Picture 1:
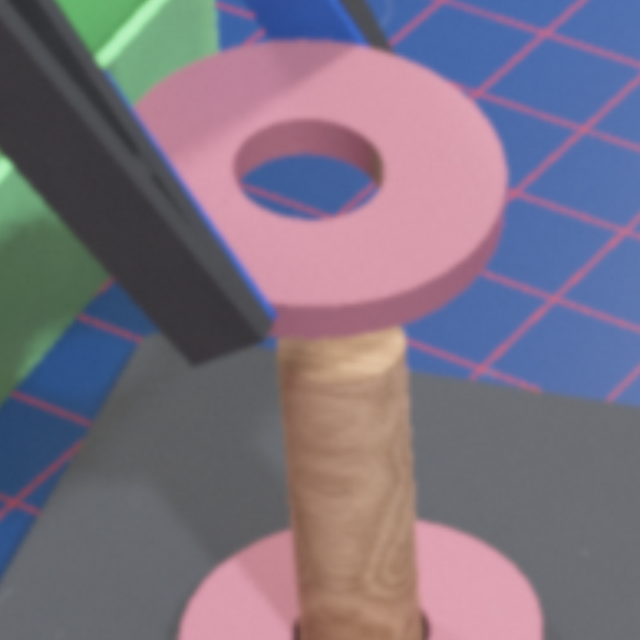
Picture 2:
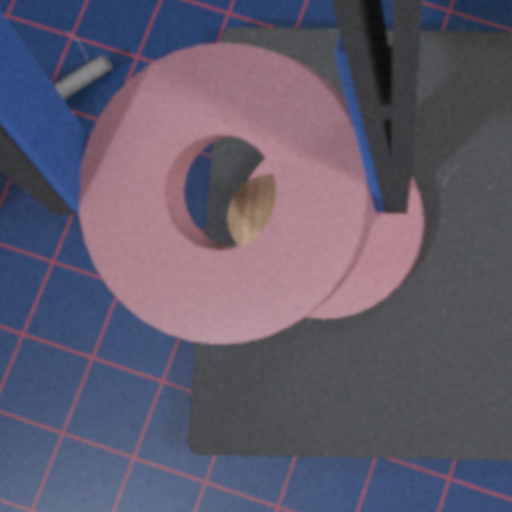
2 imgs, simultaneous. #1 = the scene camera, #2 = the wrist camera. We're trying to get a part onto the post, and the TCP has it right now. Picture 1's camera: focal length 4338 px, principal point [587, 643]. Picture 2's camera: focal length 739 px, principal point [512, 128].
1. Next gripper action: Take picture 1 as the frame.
Tilt the part's back end 4.4° left and 7.3° farther from the camera, pivoting on its leading end. Shift the part 3.0 mm right and 1.9 mm closer to the camera. Then guide it straight on.
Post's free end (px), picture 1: [340, 343]
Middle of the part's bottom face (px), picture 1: [307, 204]
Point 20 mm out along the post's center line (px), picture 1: [332, 219]
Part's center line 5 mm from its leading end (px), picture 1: [308, 175]
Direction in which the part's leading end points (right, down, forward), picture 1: [-0.07, 0.67, 0.74]
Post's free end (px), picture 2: [269, 215]
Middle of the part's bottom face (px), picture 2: [236, 190]
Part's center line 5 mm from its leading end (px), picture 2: [223, 191]
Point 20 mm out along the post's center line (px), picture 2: [233, 210]
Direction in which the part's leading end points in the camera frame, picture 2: [0.09, 0.04, 1.00]
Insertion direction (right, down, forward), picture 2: [-0.01, 0.16, 0.99]
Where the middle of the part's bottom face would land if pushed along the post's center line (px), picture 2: [274, 198]
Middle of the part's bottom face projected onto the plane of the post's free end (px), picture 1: [317, 336]

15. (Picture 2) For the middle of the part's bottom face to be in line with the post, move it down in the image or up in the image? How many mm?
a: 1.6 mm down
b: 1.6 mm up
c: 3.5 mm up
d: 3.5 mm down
d
